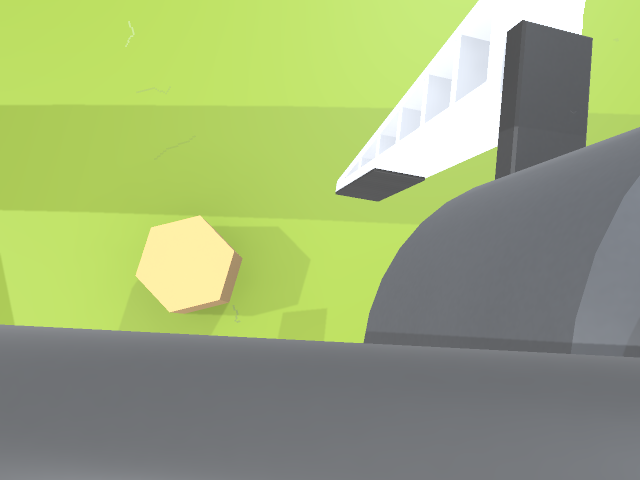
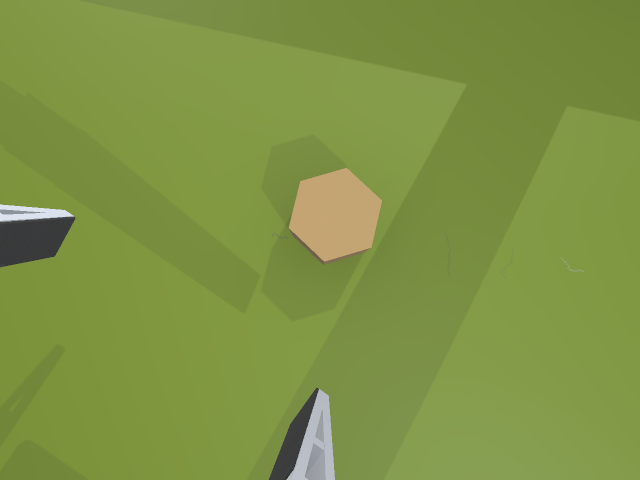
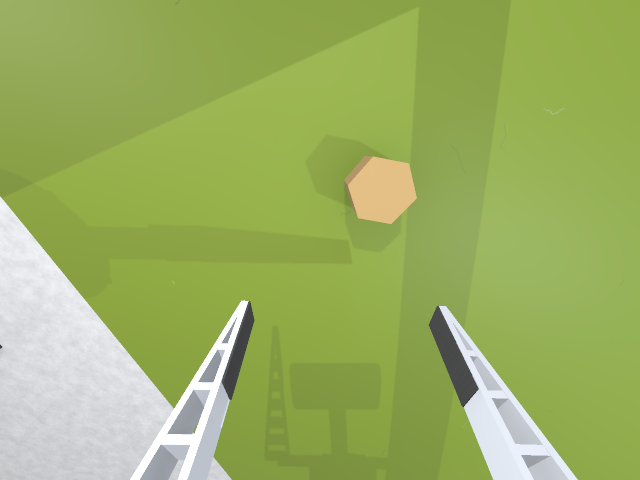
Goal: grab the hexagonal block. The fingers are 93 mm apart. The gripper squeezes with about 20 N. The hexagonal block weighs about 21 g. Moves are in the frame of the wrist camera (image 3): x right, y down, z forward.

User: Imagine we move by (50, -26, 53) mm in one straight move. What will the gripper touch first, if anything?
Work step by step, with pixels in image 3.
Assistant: Path of the gripper's tip: (342, 313) to (402, 256)
Height above the table: 48 mm to -11 mm
After 61 mm, a finger hits the table at (325, 271).
Answer: The table

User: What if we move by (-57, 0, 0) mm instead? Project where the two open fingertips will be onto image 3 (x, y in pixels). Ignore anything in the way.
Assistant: (143, 310) and (322, 315)

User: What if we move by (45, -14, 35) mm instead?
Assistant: (334, 274) and (474, 277)

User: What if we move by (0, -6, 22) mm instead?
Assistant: (262, 290) and (415, 294)
